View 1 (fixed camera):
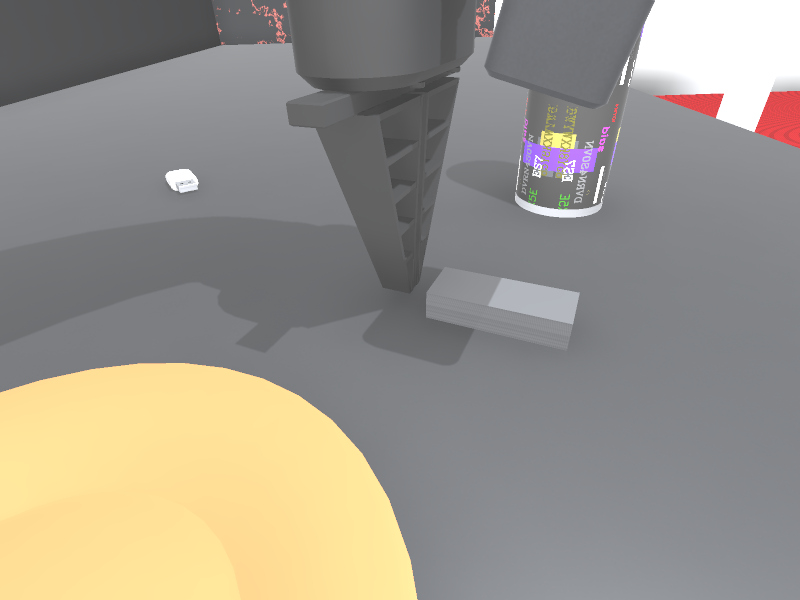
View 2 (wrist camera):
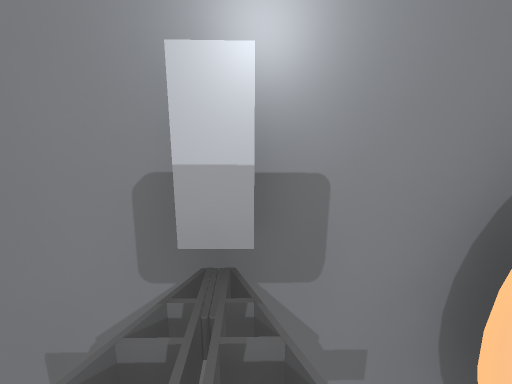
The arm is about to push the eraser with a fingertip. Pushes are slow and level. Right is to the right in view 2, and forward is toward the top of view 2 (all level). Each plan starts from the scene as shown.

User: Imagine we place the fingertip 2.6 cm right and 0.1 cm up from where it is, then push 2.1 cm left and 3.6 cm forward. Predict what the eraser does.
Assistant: It slides, and turns clockwise by about 20° (seen from above).

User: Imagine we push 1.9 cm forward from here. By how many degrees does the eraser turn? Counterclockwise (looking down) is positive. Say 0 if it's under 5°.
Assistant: 0

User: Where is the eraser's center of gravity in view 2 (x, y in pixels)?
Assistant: [215, 151]

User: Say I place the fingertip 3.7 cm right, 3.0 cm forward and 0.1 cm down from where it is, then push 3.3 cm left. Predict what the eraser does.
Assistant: It slides, and turns clockwise by about 25° (seen from above).

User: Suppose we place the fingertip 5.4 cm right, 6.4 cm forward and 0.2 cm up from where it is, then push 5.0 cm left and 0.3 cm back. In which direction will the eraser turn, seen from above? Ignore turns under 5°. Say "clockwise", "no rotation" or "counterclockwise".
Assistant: counterclockwise

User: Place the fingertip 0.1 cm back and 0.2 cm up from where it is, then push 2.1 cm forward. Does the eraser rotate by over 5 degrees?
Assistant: No

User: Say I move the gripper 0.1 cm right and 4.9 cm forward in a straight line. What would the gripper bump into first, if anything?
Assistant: The eraser

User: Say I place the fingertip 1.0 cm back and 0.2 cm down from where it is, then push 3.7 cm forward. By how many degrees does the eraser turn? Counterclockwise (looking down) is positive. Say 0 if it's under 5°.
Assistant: 0

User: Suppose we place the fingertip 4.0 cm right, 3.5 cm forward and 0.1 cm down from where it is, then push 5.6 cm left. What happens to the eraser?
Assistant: It slides, and turns clockwise by about 50° (seen from above).

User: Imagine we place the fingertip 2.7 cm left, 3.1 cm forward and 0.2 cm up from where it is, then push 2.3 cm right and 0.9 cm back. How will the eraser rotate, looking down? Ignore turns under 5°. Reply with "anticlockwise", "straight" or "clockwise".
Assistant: anticlockwise

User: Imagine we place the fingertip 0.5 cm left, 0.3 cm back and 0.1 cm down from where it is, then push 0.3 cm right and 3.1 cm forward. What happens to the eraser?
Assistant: It slides along with almost no turn.
